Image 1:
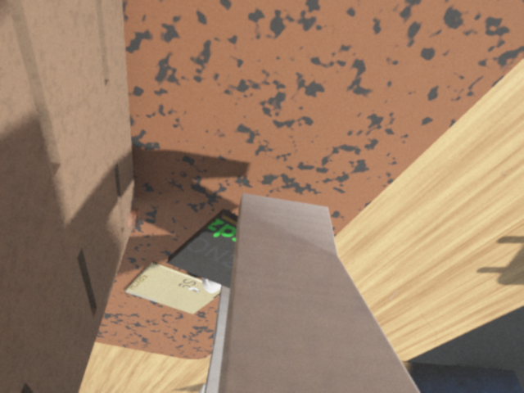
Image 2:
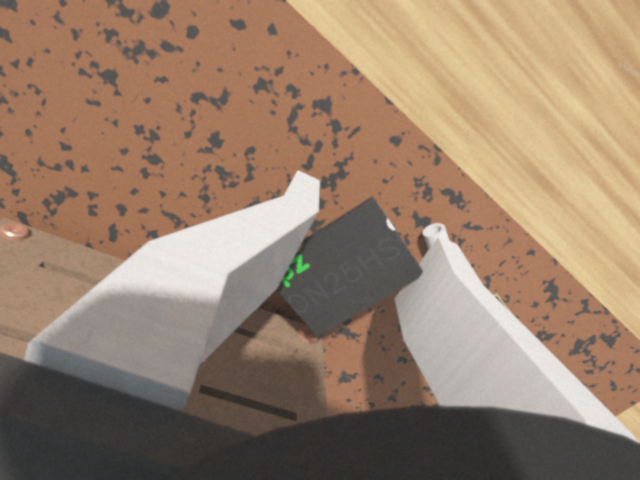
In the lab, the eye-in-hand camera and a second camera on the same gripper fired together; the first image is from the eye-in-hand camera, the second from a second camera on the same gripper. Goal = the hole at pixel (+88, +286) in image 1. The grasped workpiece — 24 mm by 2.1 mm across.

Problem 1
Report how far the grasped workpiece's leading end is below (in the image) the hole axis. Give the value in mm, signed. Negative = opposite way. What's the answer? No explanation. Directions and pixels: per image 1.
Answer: -13.4
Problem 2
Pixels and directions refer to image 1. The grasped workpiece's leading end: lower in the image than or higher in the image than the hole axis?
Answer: Higher
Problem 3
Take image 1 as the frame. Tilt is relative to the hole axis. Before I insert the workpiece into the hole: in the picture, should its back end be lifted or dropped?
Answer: Lifted
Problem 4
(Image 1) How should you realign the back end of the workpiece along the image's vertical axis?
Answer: Tilt it up
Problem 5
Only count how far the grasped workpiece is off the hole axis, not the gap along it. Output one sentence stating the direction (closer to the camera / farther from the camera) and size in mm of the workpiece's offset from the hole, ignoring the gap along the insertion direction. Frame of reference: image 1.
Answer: The workpiece is 10.0 mm farther from the camera.
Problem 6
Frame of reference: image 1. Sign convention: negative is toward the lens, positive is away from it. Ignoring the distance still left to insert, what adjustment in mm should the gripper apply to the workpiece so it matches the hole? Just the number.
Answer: -10.0
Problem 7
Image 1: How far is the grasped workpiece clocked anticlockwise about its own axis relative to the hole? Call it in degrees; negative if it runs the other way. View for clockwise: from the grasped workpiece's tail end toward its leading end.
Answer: -3
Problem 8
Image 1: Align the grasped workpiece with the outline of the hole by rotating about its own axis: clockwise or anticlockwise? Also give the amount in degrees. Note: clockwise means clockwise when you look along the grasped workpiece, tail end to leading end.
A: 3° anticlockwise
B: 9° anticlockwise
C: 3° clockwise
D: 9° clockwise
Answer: A
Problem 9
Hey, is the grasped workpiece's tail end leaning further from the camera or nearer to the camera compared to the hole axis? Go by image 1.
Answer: Further
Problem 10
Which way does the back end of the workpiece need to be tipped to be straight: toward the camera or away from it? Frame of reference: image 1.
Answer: The back end needs to be tipped toward the camera.
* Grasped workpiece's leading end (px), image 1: (193,237)
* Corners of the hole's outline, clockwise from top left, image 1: (81,246), (97,307), (93,318), (77,258)
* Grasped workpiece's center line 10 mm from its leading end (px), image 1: (226,252)
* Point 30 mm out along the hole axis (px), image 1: (233,302)
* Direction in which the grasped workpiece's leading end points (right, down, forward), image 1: [-0.75, -0.44, -0.50]
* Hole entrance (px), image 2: (249,403)
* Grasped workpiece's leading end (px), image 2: (289,302)
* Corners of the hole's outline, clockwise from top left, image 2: (200,384), (296,413), (296,421), (198,392)
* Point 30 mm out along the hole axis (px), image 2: (304,310)
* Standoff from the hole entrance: 19.0 mm
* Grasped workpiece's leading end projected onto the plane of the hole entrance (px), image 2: (260,355)
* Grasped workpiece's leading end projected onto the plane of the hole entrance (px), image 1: (112,226)
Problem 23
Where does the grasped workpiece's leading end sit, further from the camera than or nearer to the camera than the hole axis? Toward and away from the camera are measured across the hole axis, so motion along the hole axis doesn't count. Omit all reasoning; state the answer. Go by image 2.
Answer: Further
